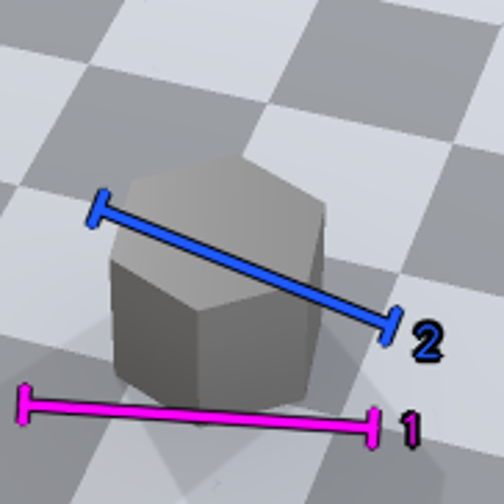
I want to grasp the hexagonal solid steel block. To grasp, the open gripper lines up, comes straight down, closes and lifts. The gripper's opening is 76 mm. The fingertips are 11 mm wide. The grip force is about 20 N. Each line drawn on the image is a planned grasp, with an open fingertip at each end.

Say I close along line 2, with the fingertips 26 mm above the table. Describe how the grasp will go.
It's held firmly, and lifts cleanly.
